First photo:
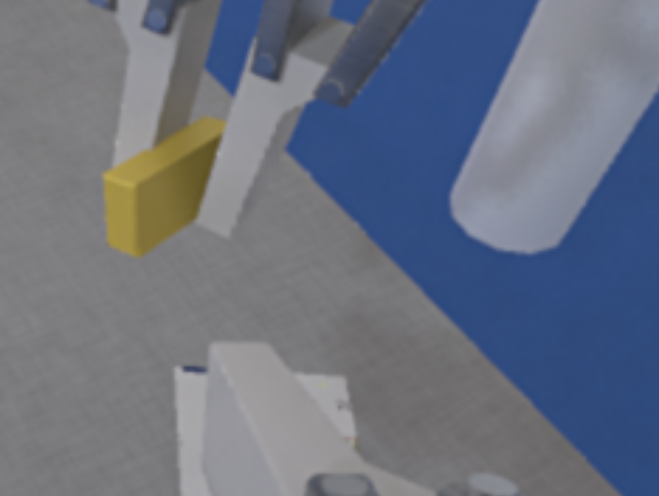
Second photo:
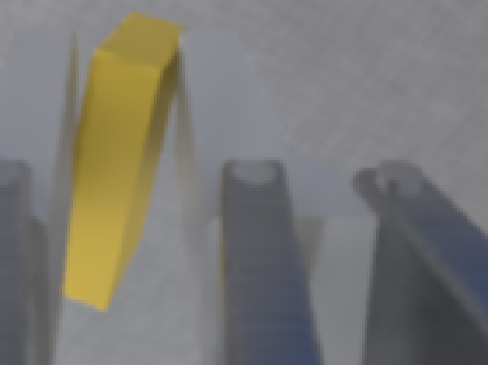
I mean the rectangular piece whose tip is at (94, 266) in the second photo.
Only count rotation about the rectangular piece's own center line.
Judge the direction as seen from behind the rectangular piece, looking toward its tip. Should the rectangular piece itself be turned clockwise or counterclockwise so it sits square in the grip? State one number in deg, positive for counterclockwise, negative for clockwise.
16.2
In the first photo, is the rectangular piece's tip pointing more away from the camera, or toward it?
Toward
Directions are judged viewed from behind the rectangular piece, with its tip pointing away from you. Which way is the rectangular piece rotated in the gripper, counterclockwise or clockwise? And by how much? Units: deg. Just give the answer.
Clockwise, 16.2°
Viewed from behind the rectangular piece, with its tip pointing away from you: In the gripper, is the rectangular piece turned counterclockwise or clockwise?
Clockwise
